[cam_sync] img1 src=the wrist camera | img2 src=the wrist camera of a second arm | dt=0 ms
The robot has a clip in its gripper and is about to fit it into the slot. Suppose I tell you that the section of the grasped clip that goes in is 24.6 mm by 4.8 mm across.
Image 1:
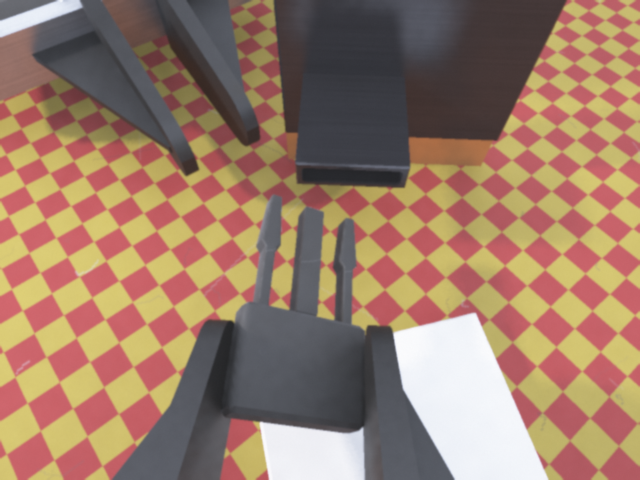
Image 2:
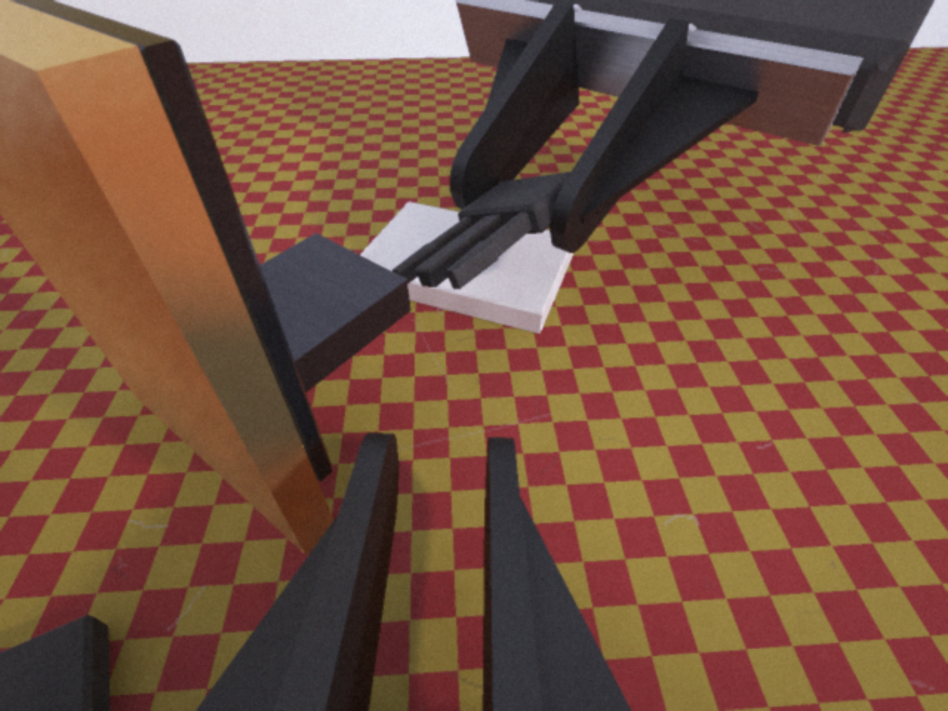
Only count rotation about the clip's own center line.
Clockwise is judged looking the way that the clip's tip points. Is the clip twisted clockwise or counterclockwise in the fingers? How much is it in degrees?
Clockwise, 24.7°
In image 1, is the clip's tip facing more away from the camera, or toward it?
Away
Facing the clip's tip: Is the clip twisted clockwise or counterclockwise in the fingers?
Counterclockwise
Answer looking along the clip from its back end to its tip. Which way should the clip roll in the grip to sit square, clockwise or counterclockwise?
Counterclockwise
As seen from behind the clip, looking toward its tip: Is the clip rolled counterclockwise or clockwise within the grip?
Clockwise
